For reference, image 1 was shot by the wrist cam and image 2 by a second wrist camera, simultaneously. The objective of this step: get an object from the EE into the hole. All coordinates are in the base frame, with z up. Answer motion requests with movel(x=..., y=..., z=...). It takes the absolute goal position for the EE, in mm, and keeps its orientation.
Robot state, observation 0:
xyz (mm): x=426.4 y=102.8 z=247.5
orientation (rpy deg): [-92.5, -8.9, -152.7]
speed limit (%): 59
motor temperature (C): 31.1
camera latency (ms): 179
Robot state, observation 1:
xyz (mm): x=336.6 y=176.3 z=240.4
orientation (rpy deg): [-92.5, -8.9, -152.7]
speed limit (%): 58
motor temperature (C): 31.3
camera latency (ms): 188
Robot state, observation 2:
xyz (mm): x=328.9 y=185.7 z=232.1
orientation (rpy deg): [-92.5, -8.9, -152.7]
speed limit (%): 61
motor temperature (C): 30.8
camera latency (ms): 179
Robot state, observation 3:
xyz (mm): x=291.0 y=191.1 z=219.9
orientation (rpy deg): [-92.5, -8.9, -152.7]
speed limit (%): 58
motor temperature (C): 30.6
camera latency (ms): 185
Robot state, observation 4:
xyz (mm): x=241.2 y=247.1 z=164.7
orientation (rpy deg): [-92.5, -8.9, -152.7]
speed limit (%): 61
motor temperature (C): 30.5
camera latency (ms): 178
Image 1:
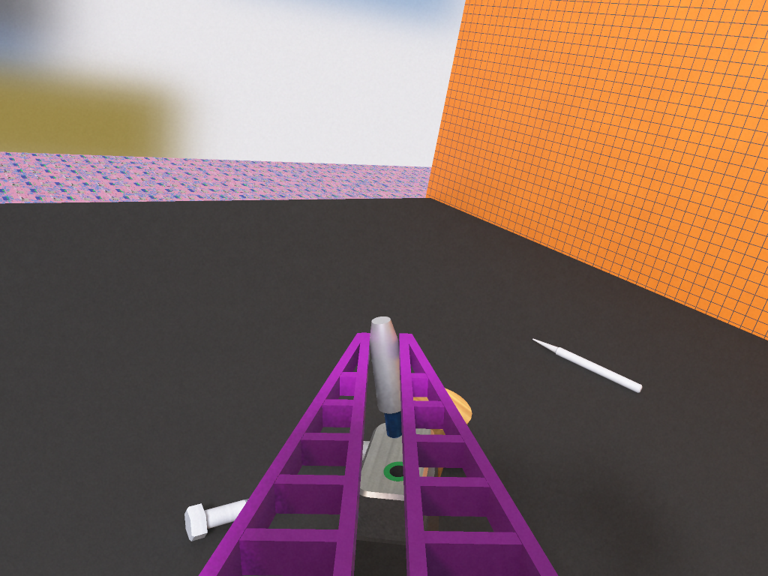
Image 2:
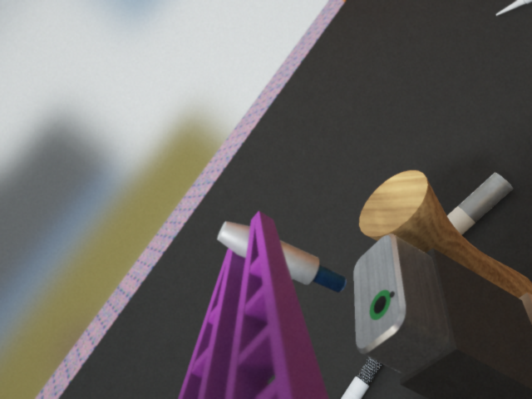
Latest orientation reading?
[-92.5, -8.9, -152.7]
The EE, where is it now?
x=241.2 y=247.1 z=164.7
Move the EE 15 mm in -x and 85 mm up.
movel(x=226.2, y=247.1, z=249.7)
